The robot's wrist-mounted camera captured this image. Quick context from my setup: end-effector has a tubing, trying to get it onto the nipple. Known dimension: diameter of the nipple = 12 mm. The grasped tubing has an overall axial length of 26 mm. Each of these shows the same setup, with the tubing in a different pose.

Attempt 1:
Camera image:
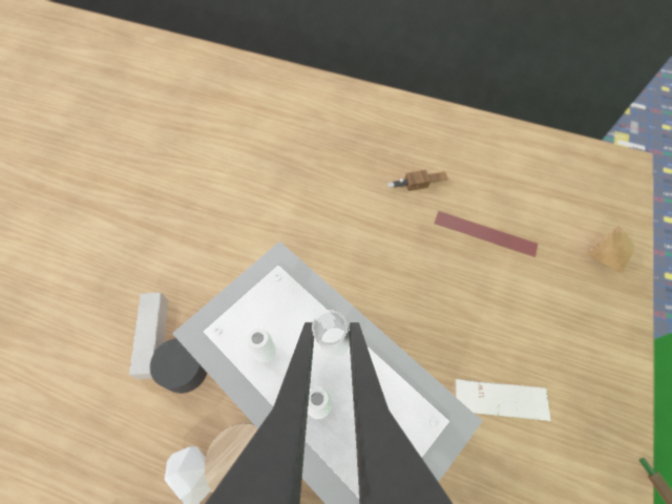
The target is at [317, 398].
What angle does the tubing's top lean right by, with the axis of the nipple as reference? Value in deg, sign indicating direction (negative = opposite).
-5

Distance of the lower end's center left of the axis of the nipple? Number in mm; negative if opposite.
-8

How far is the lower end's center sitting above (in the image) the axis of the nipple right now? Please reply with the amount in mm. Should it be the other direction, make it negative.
+25
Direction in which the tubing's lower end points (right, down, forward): [0.08, 0.41, 0.91]

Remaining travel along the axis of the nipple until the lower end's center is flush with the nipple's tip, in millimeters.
Can't tell exactly when looking along the axis: probably 0 to 12 mm. A look from the side would settle it.

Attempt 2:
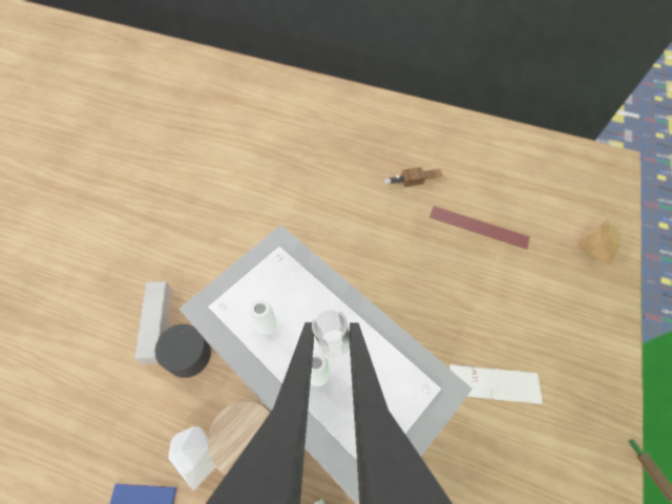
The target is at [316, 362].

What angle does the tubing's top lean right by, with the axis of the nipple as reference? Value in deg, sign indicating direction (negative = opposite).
-5

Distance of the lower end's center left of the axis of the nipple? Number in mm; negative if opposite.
-9

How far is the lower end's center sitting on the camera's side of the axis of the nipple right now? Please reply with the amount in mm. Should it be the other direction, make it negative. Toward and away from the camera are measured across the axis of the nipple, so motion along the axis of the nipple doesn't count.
-7
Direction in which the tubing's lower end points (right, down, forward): [0.08, 0.48, 0.87]

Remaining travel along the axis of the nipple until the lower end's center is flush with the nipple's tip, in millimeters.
Can't tell exactly when looking along the axis: probably 0 to 17 mm. A look from the side would settle it.

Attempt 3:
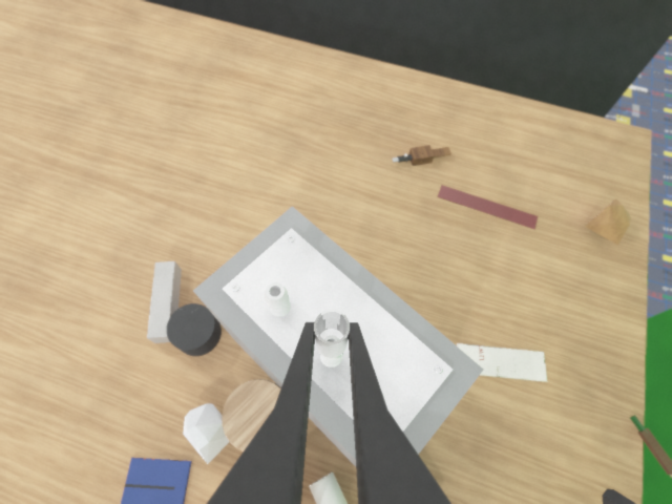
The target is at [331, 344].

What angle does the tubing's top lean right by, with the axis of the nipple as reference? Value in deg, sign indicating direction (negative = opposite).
0

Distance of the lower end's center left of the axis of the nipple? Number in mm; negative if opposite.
0

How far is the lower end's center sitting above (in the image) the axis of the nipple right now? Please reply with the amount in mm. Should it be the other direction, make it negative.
0
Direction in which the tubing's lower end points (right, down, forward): [-0.01, 0.43, 0.90]

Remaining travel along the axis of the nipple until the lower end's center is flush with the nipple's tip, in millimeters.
Can't tell exactly when looking along the axis: probably 0 to 16 mm. A look from the side would settle it.

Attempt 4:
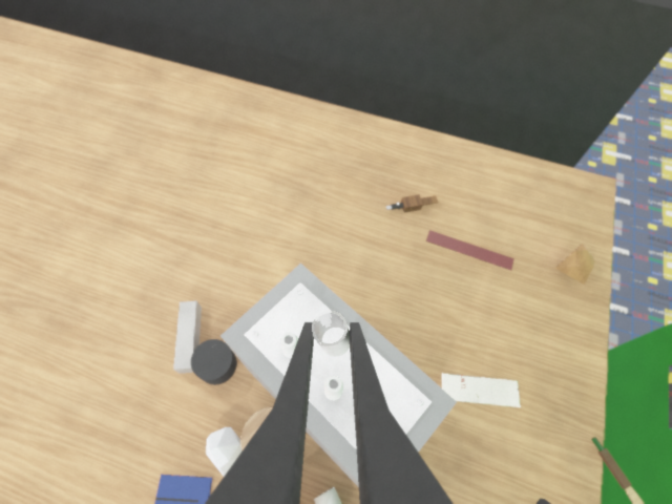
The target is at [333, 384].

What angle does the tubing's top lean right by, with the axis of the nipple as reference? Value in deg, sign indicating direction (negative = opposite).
-6

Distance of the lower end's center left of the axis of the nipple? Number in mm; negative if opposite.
0

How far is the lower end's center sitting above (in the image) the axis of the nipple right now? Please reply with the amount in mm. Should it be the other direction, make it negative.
+7
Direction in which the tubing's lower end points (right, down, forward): [0.09, 0.39, 0.92]

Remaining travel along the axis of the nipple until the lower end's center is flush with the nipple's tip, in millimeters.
Can't tell exactly when looking along the axis: probably 54 to 81 mm. A look from the side would settle it.
